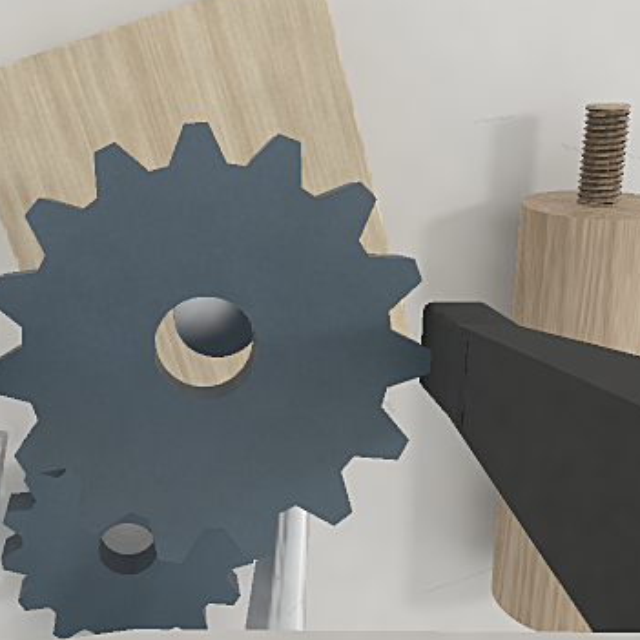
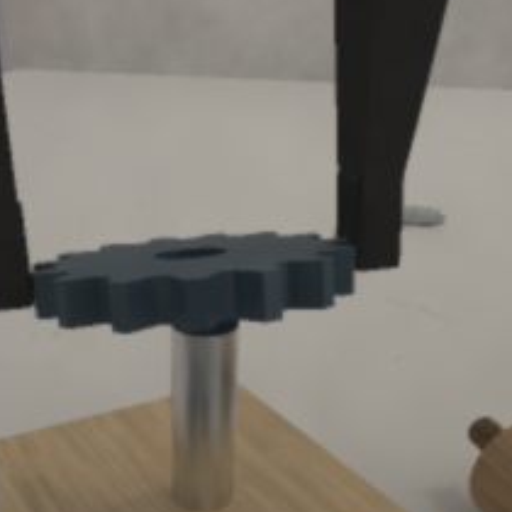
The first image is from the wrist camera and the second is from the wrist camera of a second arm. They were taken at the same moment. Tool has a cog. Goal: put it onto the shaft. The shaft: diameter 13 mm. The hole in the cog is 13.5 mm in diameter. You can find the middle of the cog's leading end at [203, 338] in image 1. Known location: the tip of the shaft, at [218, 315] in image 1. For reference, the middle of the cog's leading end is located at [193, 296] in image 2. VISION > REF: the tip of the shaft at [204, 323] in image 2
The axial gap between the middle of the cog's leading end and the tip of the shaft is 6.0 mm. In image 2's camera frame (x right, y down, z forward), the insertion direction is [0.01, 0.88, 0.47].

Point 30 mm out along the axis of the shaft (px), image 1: [242, 404]
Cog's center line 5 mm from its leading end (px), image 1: [205, 344]
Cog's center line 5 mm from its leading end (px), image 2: [191, 269]
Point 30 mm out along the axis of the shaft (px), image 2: [207, 161]
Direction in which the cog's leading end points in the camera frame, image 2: [0.08, 0.95, 0.30]
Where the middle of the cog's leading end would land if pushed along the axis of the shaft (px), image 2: [193, 326]
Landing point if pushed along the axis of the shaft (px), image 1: [200, 324]
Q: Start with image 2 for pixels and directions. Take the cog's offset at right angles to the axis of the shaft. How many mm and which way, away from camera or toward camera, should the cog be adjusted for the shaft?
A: 1.7 mm away from the camera.
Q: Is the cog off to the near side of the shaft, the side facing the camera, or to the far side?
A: near
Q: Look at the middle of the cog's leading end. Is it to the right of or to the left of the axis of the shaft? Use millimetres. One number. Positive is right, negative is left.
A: -2.2
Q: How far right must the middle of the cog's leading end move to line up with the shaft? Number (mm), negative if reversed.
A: 2.2
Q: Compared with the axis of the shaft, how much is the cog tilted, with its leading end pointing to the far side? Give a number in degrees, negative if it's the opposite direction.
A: -11
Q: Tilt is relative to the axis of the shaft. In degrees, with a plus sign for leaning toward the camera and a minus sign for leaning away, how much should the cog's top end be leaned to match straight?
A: +11°
